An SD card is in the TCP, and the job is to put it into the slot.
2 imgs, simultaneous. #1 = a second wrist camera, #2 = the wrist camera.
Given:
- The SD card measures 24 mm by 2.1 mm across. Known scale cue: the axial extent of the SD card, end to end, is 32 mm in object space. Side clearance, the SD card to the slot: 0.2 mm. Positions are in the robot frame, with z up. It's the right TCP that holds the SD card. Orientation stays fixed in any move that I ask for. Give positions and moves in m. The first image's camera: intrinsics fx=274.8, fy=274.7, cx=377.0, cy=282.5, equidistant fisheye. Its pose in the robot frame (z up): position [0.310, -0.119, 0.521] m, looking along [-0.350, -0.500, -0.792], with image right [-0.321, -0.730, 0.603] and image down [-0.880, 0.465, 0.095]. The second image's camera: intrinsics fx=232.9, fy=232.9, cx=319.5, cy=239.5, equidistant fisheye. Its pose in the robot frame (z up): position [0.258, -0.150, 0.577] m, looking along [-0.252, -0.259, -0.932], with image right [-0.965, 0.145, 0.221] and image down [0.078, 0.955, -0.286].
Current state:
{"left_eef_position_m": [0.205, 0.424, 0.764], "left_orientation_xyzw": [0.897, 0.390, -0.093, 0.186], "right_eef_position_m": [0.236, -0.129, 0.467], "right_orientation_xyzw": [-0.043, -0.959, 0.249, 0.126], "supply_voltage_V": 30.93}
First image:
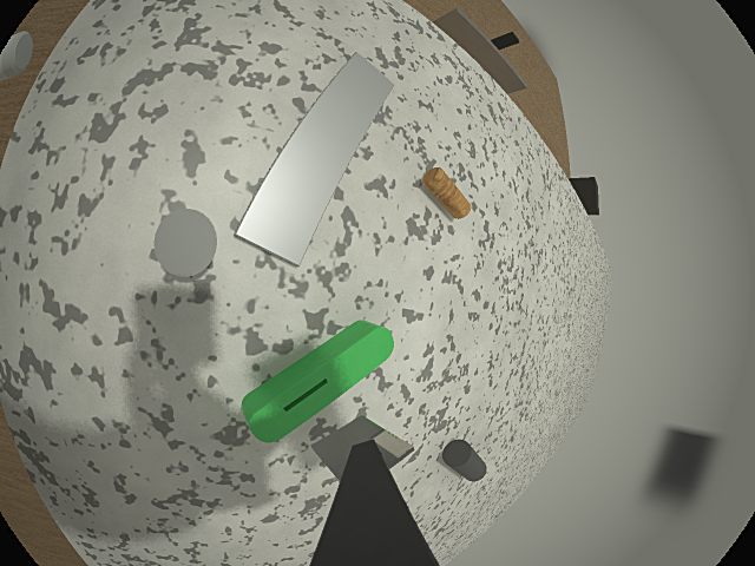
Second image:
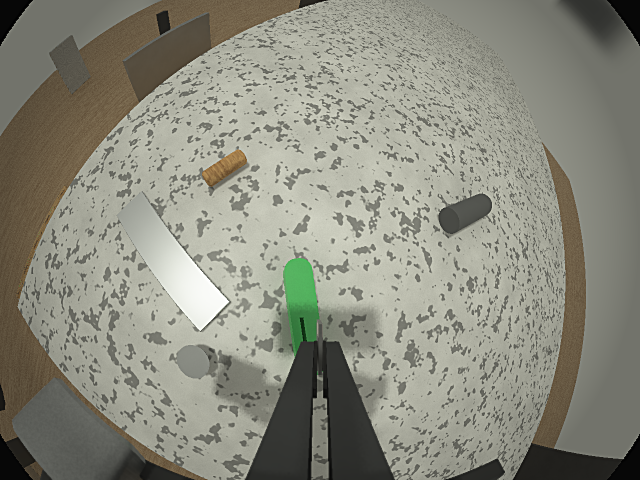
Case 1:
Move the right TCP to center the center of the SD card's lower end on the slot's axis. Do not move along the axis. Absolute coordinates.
[0.240, -0.130, 0.467]
